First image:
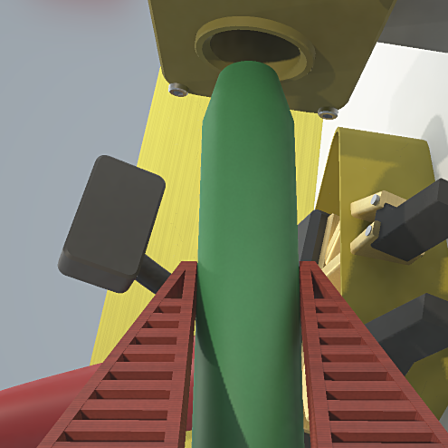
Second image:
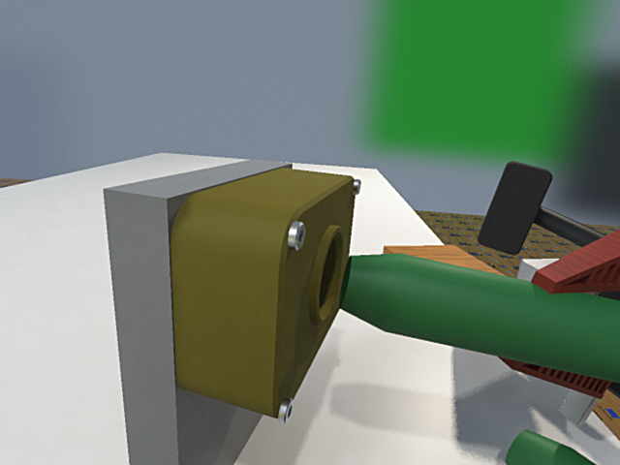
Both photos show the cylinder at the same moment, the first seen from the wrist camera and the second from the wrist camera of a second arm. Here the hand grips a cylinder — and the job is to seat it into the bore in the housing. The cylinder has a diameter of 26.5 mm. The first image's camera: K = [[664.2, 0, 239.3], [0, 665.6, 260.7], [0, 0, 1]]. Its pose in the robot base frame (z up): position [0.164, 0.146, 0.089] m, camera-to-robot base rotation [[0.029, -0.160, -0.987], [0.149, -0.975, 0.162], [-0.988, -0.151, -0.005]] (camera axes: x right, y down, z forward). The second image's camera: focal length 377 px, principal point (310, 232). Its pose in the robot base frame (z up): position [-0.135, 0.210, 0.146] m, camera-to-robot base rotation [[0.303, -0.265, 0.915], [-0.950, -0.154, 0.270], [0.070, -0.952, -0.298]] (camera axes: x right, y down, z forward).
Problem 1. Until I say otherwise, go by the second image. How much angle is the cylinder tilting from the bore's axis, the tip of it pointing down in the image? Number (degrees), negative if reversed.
-1
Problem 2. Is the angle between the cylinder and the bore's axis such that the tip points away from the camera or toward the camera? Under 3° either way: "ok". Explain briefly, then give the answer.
If it were straight, the cylinder would be seen about 81° from end-on
It's seen about 96° from end-on
Its rear end leans 96 - 81 = 15° away from the camera, so its tip points toward the camera
So: toward
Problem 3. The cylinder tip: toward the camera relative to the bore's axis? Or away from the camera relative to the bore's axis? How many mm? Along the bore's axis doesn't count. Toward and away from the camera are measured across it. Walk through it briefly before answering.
The second image: tip at (345, 281), bore at (331, 276)
The first image: tip at (248, 81), bore at (254, 57)
Let g be the gap along the axis, d the offset away from the second image's camera, and s the offset downward in the second image
s ≈ 1.0 mm
In the second image it looks 4.7 mm out along the axis: 0.98 g + 0.2 d = 4.7
In the first image it looks 6.8 mm out along the axis: 0.9 g - 0.41 d + 0.17 s = 6.8
Solving: g = 5.6 mm, d = -3.9 mm
So: toward, 3.9 mm
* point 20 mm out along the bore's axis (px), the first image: (243, 122)
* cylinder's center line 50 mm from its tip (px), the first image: (248, 234)
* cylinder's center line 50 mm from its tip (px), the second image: (491, 313)
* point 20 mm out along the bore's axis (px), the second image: (389, 287)
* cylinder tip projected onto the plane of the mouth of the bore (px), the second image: (328, 278)
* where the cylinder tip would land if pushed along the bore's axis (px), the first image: (251, 63)
